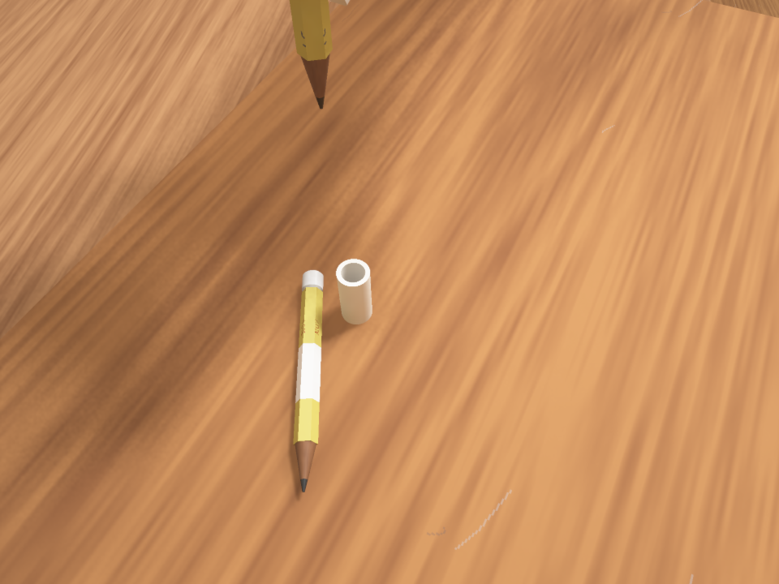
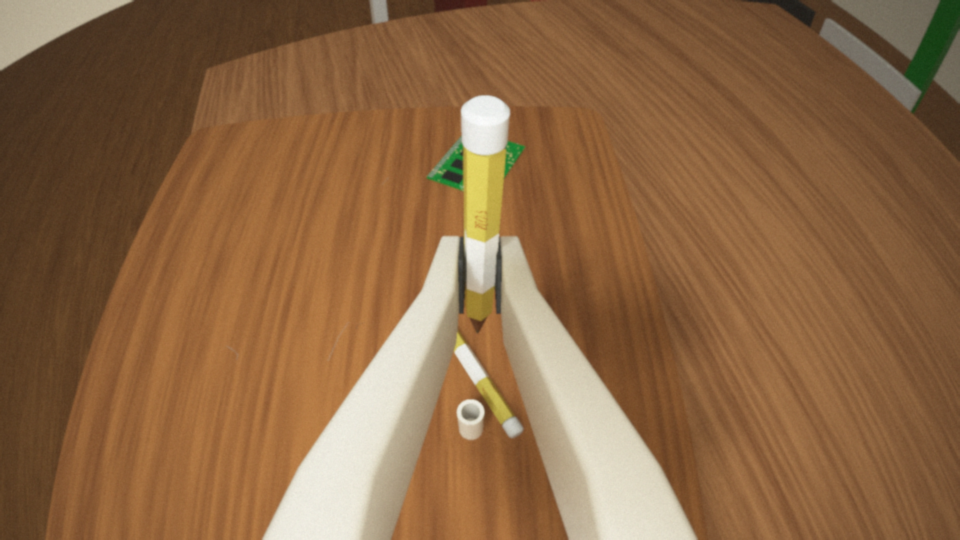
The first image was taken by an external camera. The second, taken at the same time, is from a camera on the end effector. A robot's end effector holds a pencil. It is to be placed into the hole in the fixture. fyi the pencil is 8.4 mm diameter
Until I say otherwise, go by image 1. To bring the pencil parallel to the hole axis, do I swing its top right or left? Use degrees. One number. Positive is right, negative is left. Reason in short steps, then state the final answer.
Leading end at [321, 108]
20 mm back along its center line: [312, 34]
If it were straight, that would be at [312, 36]
The difference has a component of 0.7 px right
At about 4.41 px/mm, that's 0.7 / 4.41 = 0.2 mm
Its top leans asin(0.2 / 20) = 1° that way, so its leading end points left
Final answer: -1
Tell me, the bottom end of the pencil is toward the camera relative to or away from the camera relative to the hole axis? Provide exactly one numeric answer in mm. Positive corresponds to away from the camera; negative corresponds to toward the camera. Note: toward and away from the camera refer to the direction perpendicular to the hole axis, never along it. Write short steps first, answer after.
Image 1: leading end at [321, 108], hole at [353, 272]
Image 2: leading end at [477, 332], hole at [470, 412]
Let g be the gap along the axis, d the offset away from image 1's camera, and s the offset to the right in image 1
s ≈ -4.0 mm
In image 1 it looks 42.6 mm out along the axis: 0.59 g + 0.81 d + 0.01 s = 42.6
In image 2 it looks 25.3 mm out along the axis: 0.32 g - 0.79 d - 0.53 s = 25.3
Solving: g = 72.3 mm, d = 0.0 mm
Final answer: 0.0
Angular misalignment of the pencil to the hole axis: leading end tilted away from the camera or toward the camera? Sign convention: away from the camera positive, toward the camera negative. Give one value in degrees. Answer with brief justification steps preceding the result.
Leading end at [321, 108]
20 mm back along its center line: [312, 34]
If it were straight, that would be at [312, 36]
The difference has a component of 1.8 px away from the camera
At about 2.54 px/mm, that's 1.8 / 2.54 = 0.7 mm
Its top leans asin(0.7 / 20) = 2° that way, so its leading end points toward the camera
Final answer: -2
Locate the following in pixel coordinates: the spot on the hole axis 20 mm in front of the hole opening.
[349, 237]
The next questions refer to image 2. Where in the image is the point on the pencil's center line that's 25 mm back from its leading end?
[479, 292]
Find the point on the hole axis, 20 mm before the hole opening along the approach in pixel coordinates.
[469, 397]
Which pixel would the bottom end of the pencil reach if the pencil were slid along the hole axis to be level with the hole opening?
[477, 406]
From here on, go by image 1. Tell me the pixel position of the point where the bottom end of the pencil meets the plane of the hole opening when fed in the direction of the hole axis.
[342, 274]
